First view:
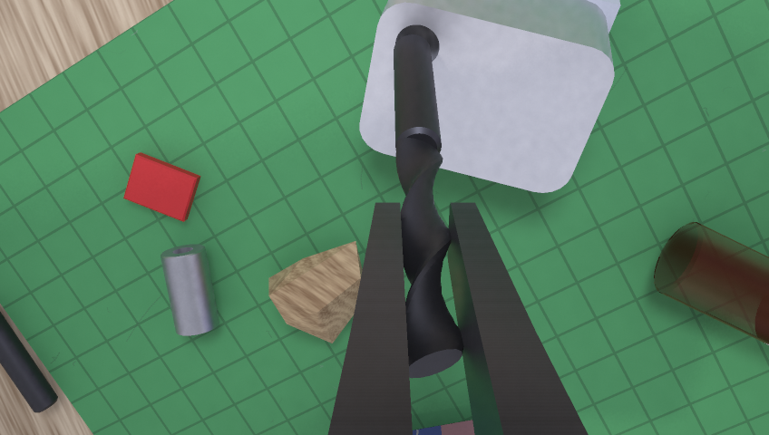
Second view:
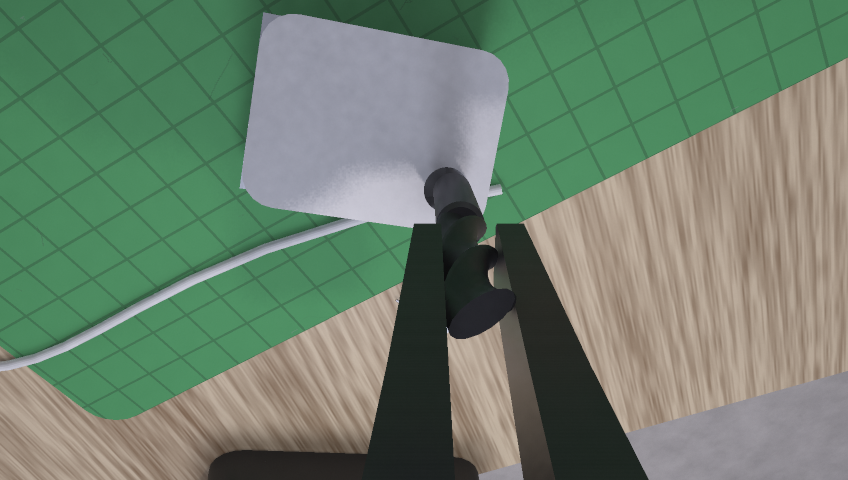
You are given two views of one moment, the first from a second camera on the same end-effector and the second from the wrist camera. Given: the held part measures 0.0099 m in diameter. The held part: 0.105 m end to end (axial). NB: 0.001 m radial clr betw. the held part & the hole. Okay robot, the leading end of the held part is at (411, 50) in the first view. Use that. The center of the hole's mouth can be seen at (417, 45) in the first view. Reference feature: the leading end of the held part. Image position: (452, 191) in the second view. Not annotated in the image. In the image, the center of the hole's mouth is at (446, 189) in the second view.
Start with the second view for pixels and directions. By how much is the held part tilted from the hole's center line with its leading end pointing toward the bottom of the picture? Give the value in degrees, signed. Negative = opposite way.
0

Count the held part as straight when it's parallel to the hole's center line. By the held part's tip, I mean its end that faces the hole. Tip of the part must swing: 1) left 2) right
1

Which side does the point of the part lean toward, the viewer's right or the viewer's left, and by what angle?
The viewer's right, 10°

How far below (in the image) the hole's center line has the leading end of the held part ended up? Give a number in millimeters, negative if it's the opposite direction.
0.0
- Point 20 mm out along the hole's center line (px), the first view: (405, 80)
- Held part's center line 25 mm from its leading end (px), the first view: (415, 97)
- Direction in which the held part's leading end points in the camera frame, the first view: [0.00, -0.63, 0.78]
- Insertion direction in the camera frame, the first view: [0.18, -0.62, 0.76]
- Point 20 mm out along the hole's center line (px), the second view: (463, 201)
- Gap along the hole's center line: 2.9 mm
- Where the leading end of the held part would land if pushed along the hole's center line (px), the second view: (449, 189)
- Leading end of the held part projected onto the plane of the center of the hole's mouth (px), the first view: (413, 45)
